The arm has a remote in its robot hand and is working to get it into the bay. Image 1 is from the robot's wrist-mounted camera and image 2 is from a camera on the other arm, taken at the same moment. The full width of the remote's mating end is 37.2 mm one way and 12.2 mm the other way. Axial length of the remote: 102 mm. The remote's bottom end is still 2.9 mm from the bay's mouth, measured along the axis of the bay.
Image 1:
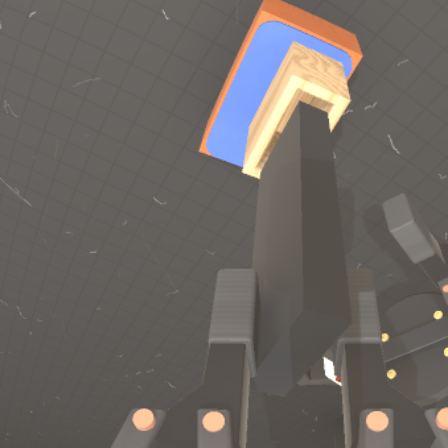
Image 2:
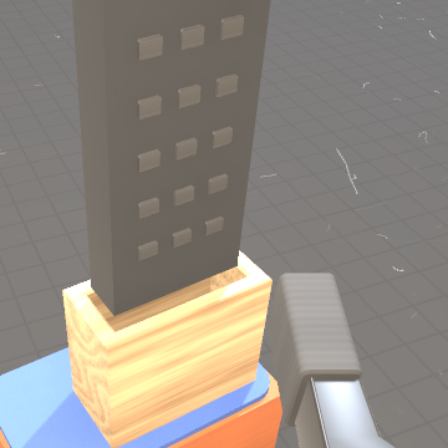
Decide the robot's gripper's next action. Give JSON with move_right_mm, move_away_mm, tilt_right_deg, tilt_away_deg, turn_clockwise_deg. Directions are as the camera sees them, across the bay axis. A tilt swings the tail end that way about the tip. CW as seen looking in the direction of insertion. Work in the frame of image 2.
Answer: {"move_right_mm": 0.8, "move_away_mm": 0.5, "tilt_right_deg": 0, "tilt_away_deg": 0, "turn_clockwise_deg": 0}

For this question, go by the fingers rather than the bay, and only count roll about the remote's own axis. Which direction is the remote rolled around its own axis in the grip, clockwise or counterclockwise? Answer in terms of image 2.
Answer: clockwise

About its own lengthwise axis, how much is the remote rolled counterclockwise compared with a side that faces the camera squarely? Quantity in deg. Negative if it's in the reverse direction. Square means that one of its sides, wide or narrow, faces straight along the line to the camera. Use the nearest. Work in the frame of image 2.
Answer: 33
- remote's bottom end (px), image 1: (292, 143)
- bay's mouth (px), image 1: (293, 138)
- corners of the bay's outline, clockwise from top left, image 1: (298, 90), (334, 105), (289, 181), (256, 168)
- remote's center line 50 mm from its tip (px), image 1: (292, 223)
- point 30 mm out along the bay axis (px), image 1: (293, 180)
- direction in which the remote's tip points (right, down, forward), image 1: [-0.02, -0.73, 0.68]
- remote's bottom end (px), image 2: (165, 276)
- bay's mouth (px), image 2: (168, 283)
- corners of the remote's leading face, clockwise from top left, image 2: (91, 287), (210, 241), (237, 266), (114, 316)
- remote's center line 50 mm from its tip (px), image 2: (171, 97)
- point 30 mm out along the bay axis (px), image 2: (171, 188)
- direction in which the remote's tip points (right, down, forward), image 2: [0.00, 0.74, 0.68]
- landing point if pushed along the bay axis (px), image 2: (165, 285)
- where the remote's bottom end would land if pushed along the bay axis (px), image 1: (292, 139)

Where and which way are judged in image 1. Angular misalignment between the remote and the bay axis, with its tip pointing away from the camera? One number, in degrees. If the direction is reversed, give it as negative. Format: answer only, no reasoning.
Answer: 0

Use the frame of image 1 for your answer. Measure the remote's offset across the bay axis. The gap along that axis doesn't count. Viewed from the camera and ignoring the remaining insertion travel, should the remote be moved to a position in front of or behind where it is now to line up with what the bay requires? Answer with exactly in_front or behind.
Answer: in_front

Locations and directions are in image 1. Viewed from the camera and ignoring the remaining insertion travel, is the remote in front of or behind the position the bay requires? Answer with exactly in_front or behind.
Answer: behind
